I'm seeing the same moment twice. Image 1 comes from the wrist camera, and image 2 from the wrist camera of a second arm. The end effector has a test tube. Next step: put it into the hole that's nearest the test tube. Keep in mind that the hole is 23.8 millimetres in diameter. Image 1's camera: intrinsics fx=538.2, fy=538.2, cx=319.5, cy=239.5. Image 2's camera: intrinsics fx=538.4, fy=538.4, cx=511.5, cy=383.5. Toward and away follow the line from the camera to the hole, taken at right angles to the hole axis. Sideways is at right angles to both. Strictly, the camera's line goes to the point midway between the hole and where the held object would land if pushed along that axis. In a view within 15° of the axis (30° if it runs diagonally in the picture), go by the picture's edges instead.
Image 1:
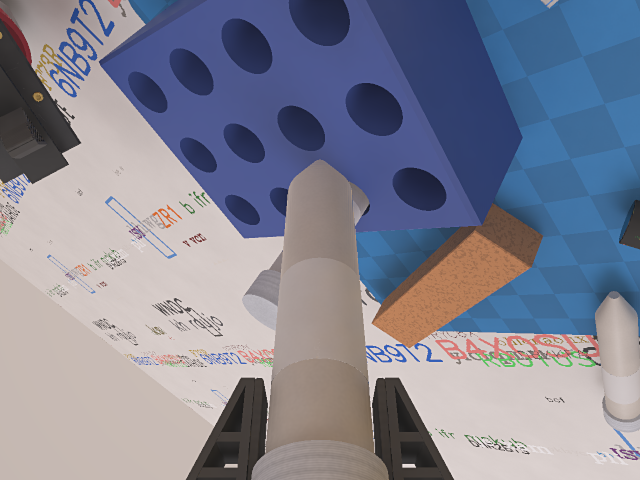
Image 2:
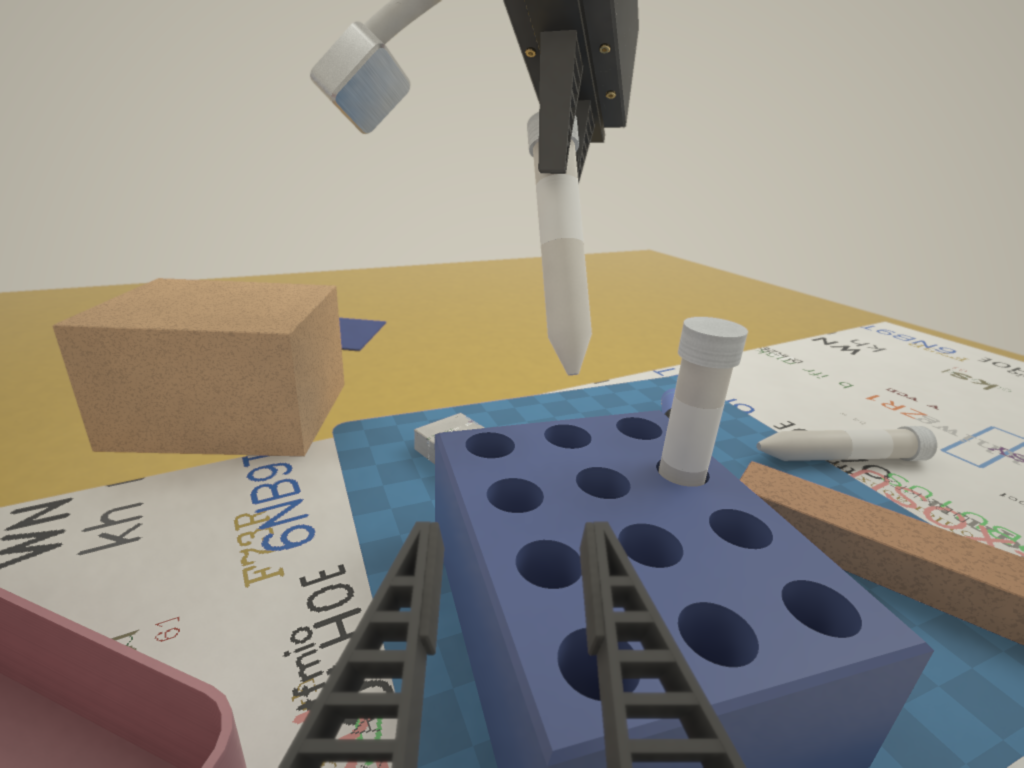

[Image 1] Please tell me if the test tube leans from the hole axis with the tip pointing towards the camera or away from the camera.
away

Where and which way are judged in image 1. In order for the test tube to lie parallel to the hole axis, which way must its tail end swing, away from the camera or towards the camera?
away

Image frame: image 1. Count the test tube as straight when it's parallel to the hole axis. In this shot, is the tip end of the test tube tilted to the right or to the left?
It's tilted to the left.

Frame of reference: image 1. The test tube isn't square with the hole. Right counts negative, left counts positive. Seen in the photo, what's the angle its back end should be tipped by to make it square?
17.8°

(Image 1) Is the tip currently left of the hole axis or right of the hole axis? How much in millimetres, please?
left, 4 mm

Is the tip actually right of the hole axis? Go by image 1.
no
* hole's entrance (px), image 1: [373, 110]
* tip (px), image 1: [320, 166]
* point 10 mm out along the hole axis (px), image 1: [362, 126]
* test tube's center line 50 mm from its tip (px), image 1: [320, 258]
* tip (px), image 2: [573, 374]
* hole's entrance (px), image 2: [567, 436]
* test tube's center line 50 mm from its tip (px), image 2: [564, 270]
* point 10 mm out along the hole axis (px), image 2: [569, 418]
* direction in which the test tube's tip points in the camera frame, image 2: [0.07, 0.99, -0.12]
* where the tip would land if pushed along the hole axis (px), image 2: [565, 439]
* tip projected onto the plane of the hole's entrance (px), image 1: [364, 106]

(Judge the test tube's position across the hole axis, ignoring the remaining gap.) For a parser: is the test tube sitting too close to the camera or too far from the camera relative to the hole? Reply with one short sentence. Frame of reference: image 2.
It is too close to the camera.

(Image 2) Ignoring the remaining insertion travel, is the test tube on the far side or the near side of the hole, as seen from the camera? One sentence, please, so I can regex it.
It is on the near side.
